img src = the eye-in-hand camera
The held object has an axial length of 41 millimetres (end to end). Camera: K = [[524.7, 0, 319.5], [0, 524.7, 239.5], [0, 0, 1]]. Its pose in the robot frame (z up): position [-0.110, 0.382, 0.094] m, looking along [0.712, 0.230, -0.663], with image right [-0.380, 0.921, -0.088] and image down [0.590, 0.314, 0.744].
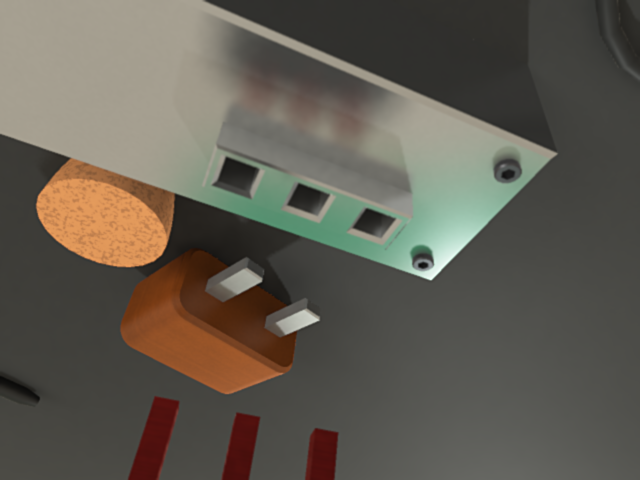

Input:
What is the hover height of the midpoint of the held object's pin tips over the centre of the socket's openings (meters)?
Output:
0.0298

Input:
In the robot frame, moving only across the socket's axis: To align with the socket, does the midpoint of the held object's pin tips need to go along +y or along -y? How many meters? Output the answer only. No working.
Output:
0.0005 m -y

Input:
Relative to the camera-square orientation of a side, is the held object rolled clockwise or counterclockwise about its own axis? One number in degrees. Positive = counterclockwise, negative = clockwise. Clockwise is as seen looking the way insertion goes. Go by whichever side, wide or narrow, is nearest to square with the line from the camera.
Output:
-4

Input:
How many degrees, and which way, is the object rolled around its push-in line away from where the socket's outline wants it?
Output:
8° counterclockwise.

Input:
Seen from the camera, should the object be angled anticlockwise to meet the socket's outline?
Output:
No

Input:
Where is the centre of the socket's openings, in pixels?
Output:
(307, 203)

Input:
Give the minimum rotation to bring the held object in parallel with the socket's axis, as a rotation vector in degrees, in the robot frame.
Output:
[0, -1, 0]

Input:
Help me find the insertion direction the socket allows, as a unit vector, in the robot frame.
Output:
[0.00, 0.00, -1.00]

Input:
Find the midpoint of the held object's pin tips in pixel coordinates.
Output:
(246, 418)

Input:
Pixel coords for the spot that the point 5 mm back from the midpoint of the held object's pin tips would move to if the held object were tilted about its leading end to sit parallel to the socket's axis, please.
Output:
(240, 452)

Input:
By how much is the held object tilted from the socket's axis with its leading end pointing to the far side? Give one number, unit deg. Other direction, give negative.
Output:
-1

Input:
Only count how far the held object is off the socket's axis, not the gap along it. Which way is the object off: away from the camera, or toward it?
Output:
away

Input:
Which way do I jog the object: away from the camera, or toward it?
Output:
toward

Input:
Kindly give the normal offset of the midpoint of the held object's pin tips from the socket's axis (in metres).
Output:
0.0179
